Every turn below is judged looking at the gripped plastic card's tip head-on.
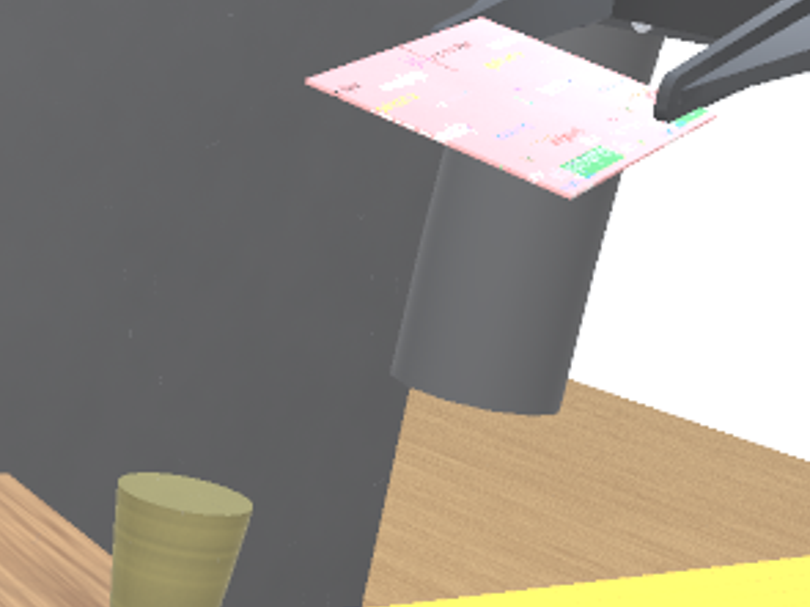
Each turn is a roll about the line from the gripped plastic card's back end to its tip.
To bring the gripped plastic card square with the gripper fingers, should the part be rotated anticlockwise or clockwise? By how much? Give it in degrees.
Anticlockwise, 11 deg
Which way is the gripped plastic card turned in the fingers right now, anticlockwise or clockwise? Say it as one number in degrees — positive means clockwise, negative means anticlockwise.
11
